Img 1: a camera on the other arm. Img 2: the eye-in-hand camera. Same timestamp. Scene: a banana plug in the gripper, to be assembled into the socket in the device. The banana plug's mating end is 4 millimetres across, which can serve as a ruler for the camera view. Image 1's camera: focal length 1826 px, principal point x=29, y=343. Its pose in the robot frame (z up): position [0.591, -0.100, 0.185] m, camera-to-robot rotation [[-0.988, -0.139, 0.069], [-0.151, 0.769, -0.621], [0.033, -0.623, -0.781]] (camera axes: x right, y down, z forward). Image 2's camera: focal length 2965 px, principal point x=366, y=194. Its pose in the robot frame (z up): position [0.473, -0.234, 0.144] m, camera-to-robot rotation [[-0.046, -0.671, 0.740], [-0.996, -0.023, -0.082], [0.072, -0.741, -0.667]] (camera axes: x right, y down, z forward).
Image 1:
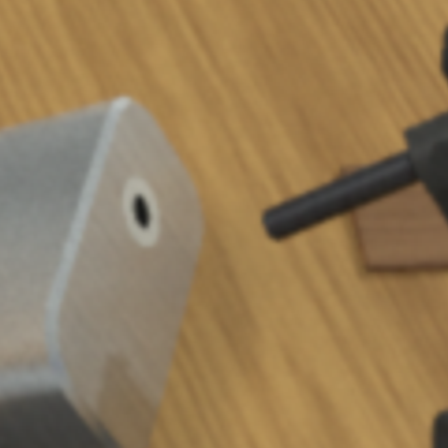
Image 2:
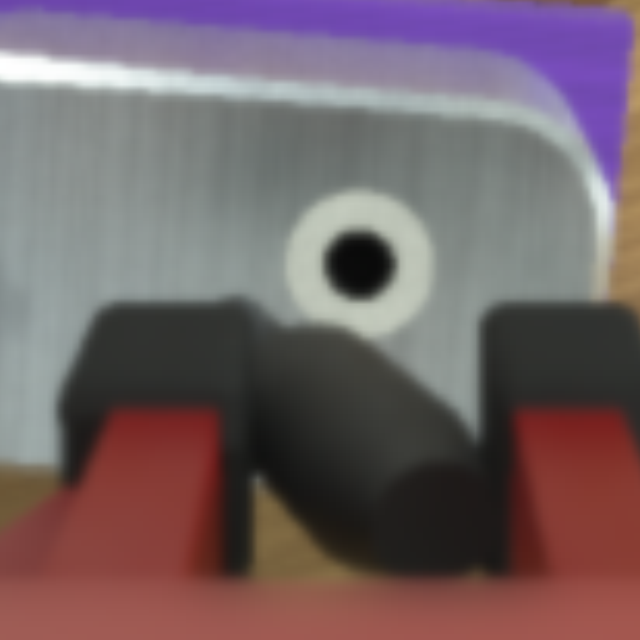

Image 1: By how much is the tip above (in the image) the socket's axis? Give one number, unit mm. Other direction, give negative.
-4.8
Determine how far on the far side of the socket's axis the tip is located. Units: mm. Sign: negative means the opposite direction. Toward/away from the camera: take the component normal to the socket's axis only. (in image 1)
-4.4
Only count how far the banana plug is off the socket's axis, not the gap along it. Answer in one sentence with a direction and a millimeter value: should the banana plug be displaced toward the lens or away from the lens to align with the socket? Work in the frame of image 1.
It should be displaced 4.4 mm away from the lens.
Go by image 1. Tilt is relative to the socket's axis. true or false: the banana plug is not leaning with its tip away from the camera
true
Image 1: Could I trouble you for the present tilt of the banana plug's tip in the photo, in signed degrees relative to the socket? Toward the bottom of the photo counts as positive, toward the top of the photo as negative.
+11°
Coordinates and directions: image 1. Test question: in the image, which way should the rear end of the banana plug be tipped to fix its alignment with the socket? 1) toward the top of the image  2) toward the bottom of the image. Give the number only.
2
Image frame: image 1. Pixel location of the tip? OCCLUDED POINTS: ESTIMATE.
x=266, y=227
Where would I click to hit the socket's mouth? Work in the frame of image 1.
x=141, y=211
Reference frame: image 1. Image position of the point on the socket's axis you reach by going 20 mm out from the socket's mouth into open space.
x=296, y=176
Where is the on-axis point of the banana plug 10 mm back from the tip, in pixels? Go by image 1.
x=349, y=192
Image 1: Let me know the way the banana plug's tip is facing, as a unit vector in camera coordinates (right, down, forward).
[-0.85, 0.36, 0.38]
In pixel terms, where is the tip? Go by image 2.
x=231, y=331
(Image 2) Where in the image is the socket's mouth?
x=359, y=264
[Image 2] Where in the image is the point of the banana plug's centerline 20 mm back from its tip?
x=322, y=418
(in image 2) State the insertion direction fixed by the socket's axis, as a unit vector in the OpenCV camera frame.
[0.00, -0.16, 0.99]
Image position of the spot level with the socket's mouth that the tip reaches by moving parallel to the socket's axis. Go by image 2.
x=245, y=268
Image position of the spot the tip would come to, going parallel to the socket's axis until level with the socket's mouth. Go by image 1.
x=132, y=256
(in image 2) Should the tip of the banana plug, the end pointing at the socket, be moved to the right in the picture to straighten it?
Yes
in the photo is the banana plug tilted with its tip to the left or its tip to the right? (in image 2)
left
